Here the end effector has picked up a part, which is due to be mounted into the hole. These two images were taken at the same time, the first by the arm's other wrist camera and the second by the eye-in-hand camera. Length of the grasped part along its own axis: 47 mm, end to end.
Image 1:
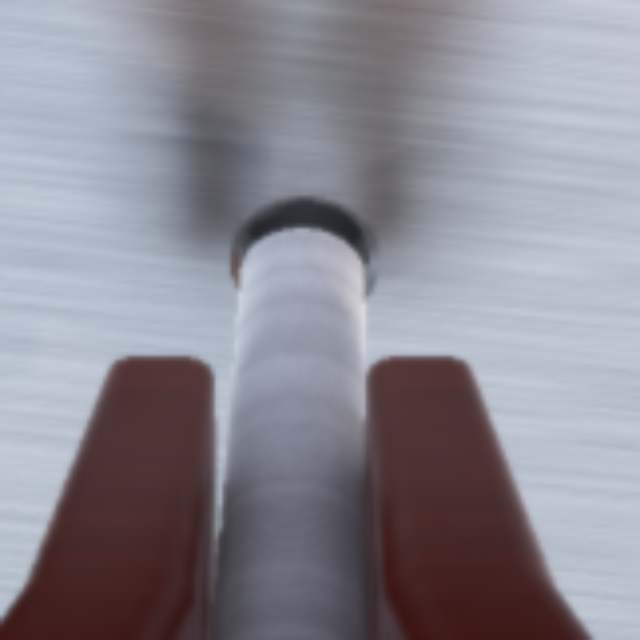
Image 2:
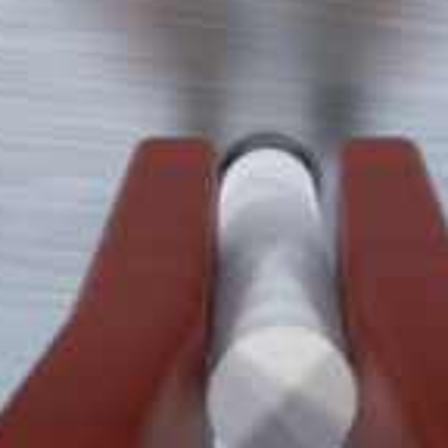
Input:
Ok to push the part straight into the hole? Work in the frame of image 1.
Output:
Not yet. Tilt the part's tail end 9.1 degrees toward the camera, pivoting on its leading end. Then guide it straight in.
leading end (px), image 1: [302, 276]
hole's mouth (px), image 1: [305, 262]
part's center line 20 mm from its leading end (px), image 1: [296, 474]
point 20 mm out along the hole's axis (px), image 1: [304, 420]
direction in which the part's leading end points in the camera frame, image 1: [0.03, -0.54, 0.84]
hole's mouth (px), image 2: [265, 186]
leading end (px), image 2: [267, 195]
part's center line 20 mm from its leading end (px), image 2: [272, 261]
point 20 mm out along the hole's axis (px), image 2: [266, 282]
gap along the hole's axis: 2 mm
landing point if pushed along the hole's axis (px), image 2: [267, 186]
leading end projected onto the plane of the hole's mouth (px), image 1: [302, 261]

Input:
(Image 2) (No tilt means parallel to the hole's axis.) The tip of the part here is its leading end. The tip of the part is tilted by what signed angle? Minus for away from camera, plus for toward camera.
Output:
-9.1°

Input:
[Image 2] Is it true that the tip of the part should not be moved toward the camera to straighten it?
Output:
No
